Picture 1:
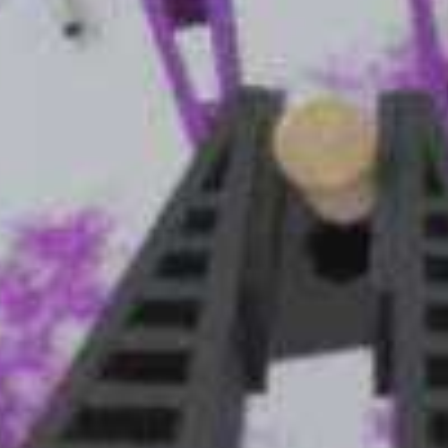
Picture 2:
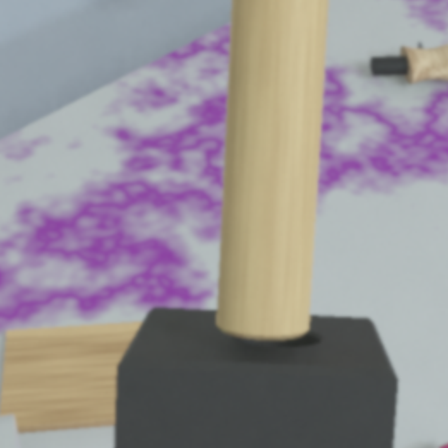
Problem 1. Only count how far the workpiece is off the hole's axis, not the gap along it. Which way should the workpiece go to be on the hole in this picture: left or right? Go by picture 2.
right
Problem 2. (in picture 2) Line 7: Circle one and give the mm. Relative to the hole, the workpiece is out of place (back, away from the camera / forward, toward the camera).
Forward, toward the camera, 8.2 mm
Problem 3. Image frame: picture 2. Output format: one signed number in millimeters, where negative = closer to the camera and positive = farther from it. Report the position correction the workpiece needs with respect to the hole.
8.2
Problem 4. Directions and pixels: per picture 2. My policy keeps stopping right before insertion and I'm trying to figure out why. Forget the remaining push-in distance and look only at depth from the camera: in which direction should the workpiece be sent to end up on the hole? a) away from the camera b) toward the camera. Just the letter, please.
a
